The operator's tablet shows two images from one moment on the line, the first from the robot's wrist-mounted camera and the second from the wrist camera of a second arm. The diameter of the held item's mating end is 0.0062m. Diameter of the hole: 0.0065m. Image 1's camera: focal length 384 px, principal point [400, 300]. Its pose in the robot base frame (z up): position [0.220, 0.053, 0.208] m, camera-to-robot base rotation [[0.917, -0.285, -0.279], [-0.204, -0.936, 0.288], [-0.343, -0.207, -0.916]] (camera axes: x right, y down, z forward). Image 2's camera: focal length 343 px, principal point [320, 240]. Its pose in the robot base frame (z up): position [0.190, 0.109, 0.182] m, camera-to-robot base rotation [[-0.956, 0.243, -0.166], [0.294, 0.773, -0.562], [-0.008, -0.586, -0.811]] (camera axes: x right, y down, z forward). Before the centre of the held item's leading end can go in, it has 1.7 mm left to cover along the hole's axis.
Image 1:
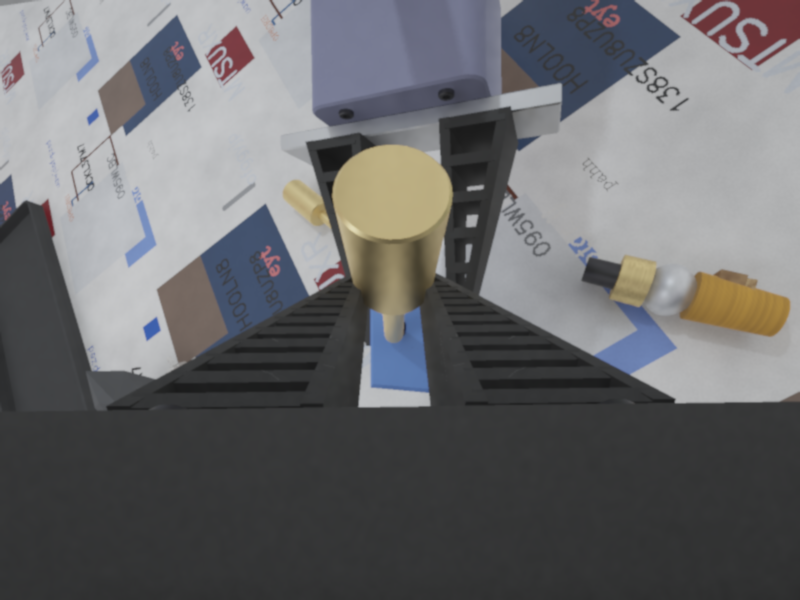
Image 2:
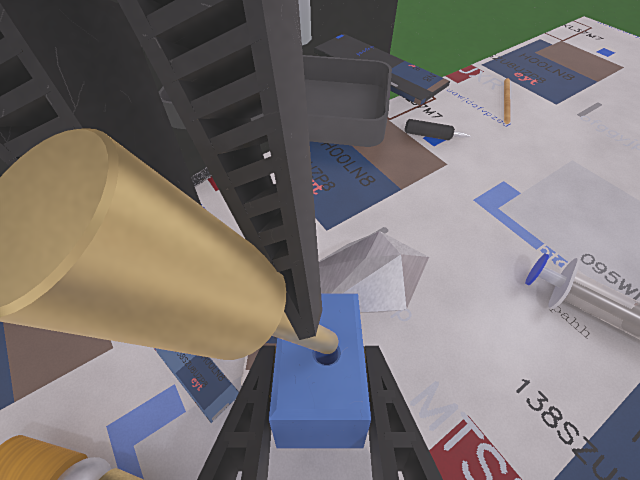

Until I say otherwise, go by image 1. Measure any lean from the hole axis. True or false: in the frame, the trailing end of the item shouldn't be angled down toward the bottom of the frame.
False
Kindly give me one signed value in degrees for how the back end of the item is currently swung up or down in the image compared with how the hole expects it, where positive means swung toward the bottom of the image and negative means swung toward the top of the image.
-16°
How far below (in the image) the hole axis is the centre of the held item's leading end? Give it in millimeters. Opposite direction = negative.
2.0
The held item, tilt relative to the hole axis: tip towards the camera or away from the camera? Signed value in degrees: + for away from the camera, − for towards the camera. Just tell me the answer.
25
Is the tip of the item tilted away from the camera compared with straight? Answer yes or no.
yes
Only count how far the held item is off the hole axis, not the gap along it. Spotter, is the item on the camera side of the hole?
No
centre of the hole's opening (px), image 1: [396, 327]
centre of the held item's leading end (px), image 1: [393, 333]
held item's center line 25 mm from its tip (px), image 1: [393, 308]
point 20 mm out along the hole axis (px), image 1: [370, 331]
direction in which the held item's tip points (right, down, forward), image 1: [-0.01, 0.36, 0.93]
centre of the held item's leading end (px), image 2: [327, 342]
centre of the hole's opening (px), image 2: [326, 352]
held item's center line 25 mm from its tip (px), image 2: [288, 324]
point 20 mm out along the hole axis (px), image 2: [327, 307]
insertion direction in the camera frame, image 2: [0.00, 0.74, 0.68]
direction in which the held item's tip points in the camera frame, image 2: [0.35, 0.40, 0.85]
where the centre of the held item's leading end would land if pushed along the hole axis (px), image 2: [327, 345]
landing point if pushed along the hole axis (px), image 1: [395, 333]
